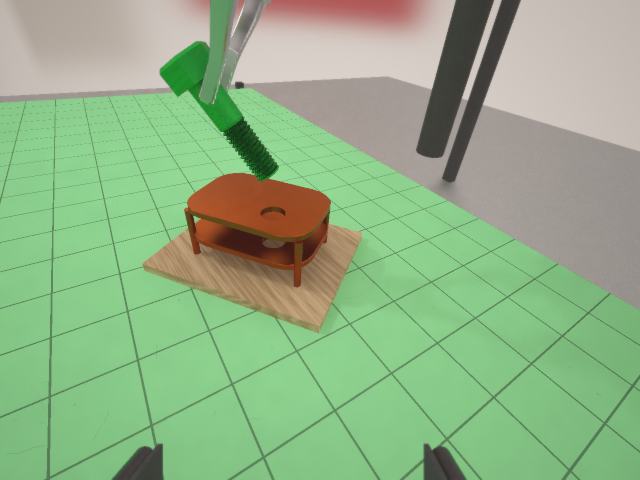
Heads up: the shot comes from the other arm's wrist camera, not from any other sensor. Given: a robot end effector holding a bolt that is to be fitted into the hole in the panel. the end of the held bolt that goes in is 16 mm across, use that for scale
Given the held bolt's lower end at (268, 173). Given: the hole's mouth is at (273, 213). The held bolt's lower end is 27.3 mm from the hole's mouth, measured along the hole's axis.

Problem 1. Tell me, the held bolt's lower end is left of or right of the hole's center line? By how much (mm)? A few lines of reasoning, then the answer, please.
Tip at (268, 173), hole at (273, 213)
Gap along the axis ≈ 27.3 mm
Pushed straight in, it lands at (270, 211)
Its miss has a component of 3.0 px left
Scale that way ≈ 1.54 px/mm
Offset = 3.0 / 1.54 = 1.9 mm
Final answer: Left, 1.9 mm
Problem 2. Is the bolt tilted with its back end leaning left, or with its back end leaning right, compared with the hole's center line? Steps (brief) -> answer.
Tip at (268, 173)
50 mm back along its center line: (212, 97)
If it were straight, that would be at (266, 83)
The difference has a component of 55.4 px left
At about 1.99 px/mm, that's 55.4 / 1.99 = 27.8 mm
Its back end leans asin(27.8 / 50) = 34° that way, so its tip points right
Final answer: Left
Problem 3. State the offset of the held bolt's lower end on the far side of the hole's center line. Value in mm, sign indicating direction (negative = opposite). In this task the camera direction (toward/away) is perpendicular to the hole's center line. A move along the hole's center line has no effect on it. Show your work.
Tip at (268, 173), hole at (273, 213)
Gap along the axis ≈ 27.3 mm
Pushed straight in, it lands at (270, 211)
Its miss has a component of 1.4 px away from the camera
Scale that way ≈ 0.82 px/mm
Offset = 1.4 / 0.82 = 1.7 mm
Final answer: 1.7
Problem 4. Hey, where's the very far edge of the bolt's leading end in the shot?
(269, 169)
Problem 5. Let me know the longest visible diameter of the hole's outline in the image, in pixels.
25 px
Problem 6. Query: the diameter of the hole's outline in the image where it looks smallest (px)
14 px
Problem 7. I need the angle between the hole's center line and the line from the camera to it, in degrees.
57 degrees
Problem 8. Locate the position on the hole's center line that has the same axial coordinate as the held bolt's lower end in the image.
(272, 175)
